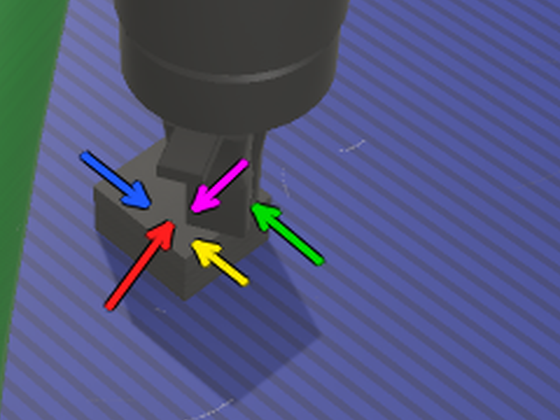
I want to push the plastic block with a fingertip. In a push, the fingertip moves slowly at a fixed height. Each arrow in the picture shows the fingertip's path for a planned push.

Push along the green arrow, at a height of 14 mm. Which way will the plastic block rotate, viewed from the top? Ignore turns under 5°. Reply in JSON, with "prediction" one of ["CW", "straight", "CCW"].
{"prediction": "CCW"}
